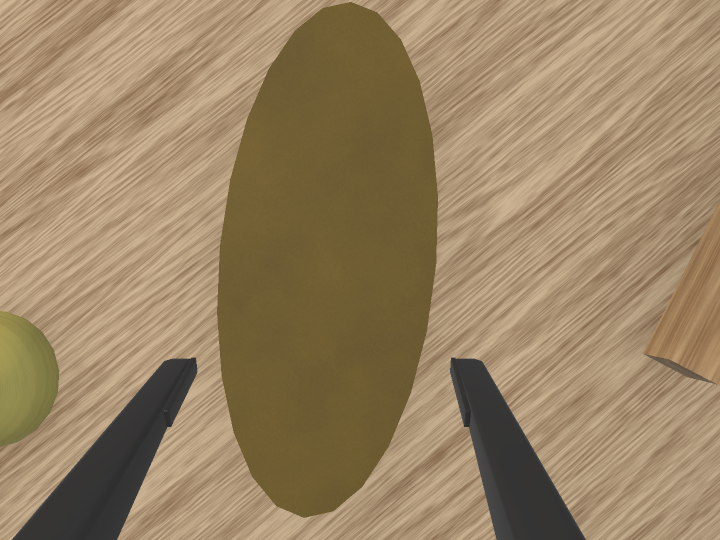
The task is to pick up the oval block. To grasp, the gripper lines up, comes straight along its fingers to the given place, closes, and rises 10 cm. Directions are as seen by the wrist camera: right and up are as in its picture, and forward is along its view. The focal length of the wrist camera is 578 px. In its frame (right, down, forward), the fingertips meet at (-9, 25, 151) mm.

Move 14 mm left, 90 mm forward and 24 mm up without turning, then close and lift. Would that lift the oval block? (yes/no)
no

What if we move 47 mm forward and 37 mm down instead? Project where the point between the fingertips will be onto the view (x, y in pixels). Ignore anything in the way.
(332, 450)

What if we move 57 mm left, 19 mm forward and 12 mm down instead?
(132, 394)
